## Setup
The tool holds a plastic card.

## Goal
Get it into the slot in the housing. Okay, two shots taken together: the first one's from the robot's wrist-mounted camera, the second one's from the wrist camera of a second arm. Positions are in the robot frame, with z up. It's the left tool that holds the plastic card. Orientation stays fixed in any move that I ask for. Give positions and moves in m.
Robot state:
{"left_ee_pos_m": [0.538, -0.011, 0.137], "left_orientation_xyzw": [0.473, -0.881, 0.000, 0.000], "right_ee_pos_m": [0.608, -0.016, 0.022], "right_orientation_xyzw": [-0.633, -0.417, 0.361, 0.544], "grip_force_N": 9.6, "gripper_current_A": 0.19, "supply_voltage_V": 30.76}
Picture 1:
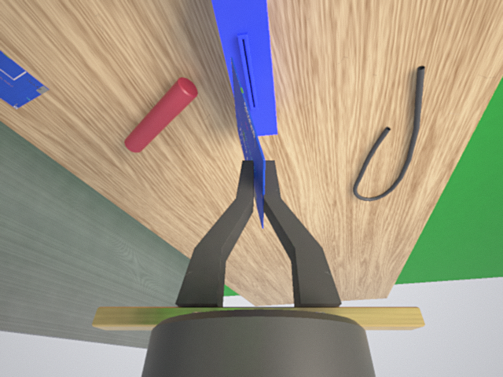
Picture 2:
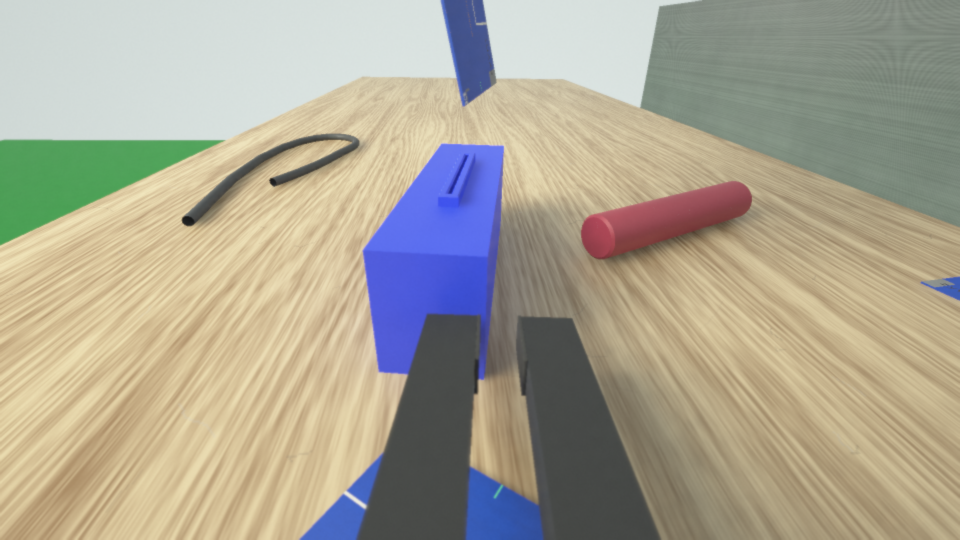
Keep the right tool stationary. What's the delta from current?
[0.000, 0.000, 0.000]
